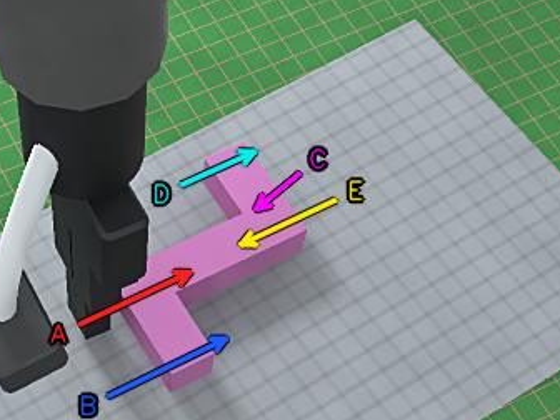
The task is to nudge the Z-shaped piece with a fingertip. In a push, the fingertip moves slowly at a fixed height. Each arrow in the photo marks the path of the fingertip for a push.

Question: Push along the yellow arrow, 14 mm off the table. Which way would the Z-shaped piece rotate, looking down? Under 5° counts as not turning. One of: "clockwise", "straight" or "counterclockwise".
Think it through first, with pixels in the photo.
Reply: The push goes from [335, 200] to [241, 244].
In the photo, it goes mostly left.
The center of mass is at [208, 262].
The push's line passes through the center of mass.
Pushing left, through the center of mass, slides it with almost no turn.
Answer: straight
